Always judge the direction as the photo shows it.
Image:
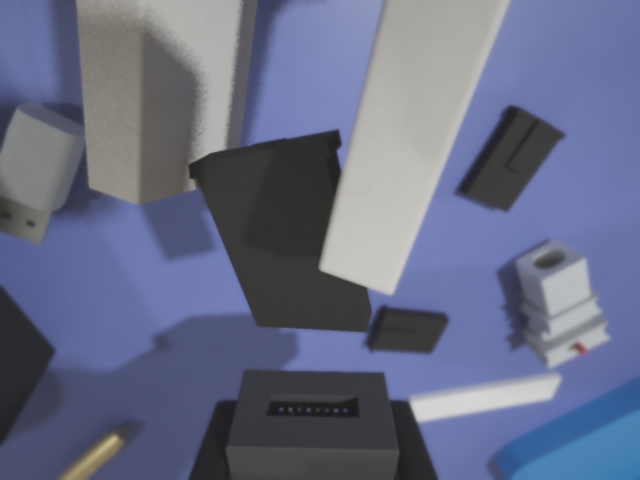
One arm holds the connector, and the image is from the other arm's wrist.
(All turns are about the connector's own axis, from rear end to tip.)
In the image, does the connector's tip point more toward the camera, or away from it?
Away
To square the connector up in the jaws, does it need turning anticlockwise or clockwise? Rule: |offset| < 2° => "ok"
Clockwise
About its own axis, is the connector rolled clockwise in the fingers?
No
